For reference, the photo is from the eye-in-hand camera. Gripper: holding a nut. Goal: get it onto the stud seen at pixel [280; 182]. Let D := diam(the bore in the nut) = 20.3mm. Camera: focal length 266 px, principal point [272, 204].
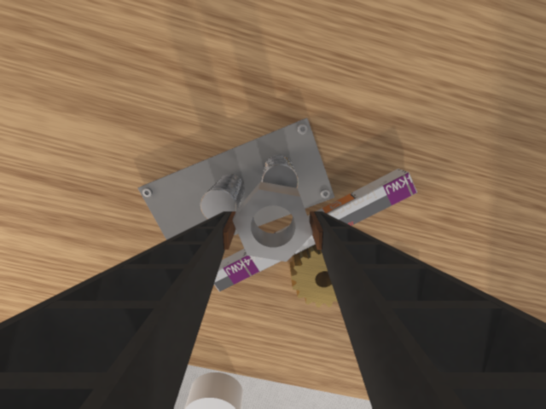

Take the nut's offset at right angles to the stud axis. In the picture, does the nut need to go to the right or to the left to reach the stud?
It needs to go to the right.
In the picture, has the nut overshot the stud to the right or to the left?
It has overshot to the left.
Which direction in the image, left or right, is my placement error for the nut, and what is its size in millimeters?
Left, 3.6 mm
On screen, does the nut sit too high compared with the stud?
No
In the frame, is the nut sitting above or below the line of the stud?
Below
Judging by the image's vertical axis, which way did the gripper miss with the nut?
Down
